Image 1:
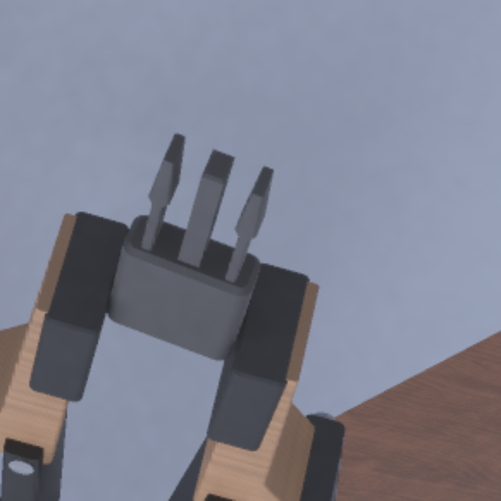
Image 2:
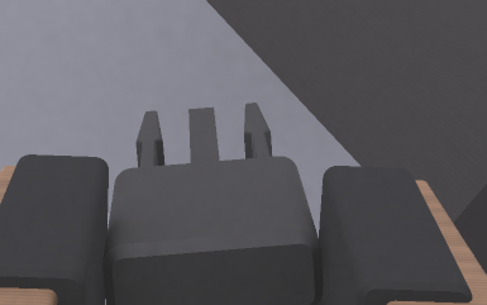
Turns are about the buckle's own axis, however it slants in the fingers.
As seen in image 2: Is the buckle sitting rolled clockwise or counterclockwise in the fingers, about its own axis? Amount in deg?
Counterclockwise, 7°

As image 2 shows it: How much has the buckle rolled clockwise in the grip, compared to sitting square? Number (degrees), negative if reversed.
-7

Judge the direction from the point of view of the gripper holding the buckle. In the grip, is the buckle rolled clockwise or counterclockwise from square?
Counterclockwise

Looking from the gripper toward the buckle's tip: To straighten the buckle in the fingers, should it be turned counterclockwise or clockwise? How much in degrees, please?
Clockwise, 7°
